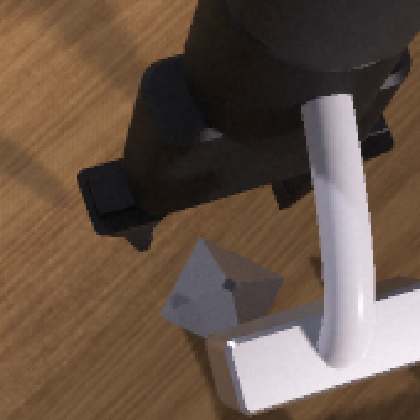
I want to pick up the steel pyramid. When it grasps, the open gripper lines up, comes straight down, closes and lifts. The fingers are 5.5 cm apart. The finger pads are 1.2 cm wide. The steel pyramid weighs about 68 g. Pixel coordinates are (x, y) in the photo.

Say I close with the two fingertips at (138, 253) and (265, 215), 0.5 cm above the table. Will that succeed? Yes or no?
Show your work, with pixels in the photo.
Way in: clear.
Between the pads: nothing. They close 0.1 cm short of it.
Answer: No
